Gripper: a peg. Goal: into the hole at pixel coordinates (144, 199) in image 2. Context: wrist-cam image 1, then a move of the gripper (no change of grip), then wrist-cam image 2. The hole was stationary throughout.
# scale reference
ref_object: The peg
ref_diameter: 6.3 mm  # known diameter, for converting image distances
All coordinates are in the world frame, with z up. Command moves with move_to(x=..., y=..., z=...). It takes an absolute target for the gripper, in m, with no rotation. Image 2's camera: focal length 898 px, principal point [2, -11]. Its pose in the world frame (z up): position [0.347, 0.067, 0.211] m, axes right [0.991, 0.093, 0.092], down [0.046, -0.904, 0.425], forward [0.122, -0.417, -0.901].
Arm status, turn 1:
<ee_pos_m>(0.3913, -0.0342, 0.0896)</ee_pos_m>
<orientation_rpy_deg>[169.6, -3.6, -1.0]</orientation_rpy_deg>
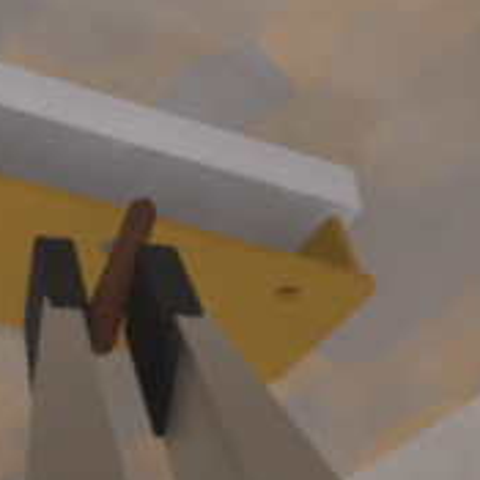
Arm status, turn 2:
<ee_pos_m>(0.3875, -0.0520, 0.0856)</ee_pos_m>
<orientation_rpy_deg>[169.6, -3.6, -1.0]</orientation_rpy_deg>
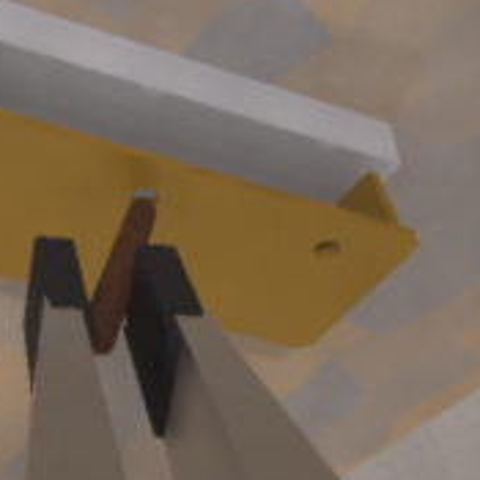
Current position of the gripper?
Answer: (0.3875, -0.0520, 0.0856)

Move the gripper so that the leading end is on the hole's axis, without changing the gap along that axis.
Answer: move_to(x=0.3878, y=-0.0526, z=0.0855)

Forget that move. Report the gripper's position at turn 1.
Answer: (0.3913, -0.0342, 0.0896)
